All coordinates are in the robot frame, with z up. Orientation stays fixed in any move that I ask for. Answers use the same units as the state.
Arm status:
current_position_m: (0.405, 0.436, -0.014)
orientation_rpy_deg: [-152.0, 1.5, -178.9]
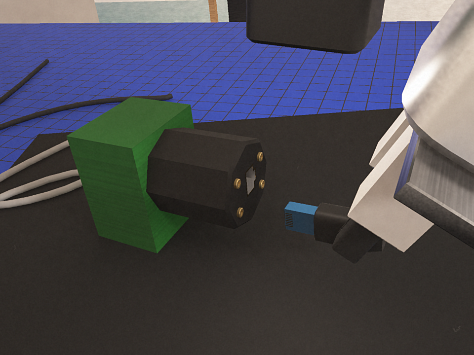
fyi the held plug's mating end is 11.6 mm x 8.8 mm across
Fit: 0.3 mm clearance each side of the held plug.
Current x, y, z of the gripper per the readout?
(0.405, 0.436, -0.014)
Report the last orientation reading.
[-152.0, 1.5, -178.9]
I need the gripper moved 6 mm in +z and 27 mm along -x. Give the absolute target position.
(0.378, 0.436, -0.008)
